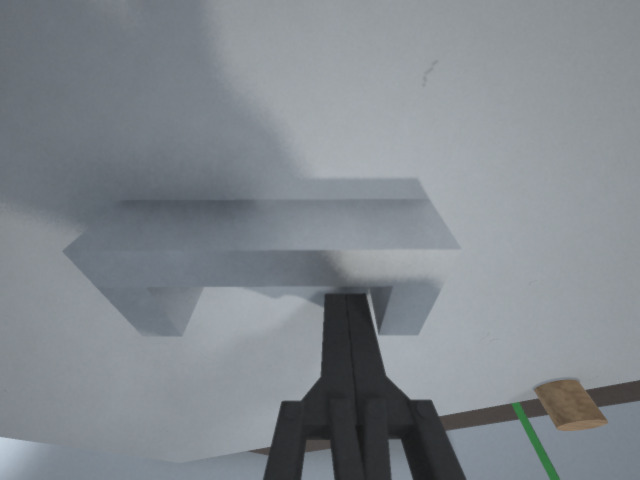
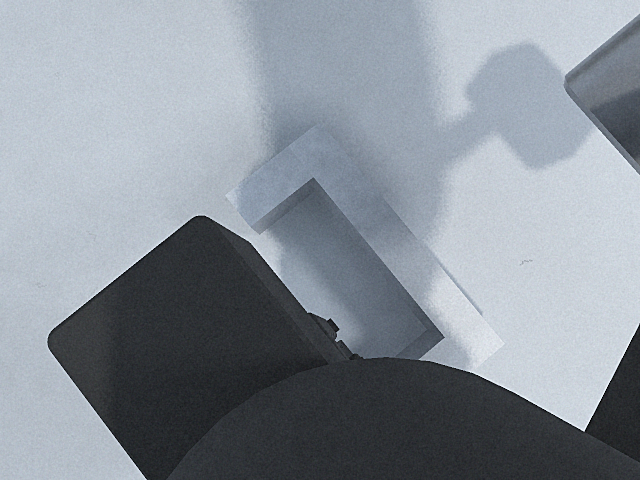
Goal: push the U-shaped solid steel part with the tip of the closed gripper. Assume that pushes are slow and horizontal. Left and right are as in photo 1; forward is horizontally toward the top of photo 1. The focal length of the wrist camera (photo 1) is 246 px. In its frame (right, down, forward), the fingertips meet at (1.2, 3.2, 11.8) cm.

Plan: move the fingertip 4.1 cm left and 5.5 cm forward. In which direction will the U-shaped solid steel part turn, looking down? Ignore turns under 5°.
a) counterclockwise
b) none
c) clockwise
b

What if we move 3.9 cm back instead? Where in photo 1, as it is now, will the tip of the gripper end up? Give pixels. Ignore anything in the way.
(340, 345)
